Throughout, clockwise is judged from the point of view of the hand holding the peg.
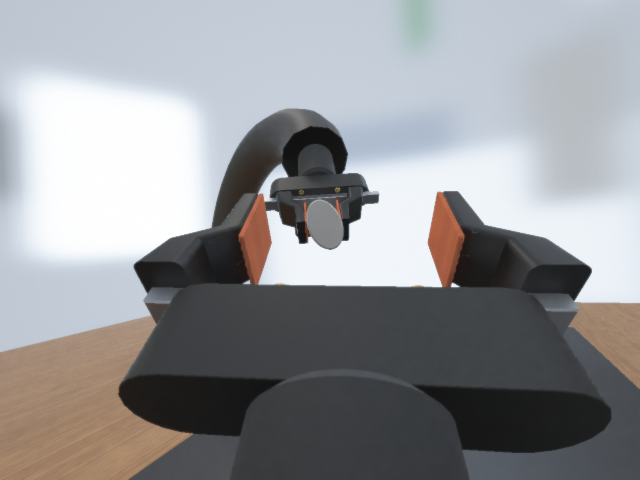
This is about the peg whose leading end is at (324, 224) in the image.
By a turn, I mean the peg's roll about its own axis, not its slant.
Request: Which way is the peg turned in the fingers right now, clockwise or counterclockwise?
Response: Clockwise
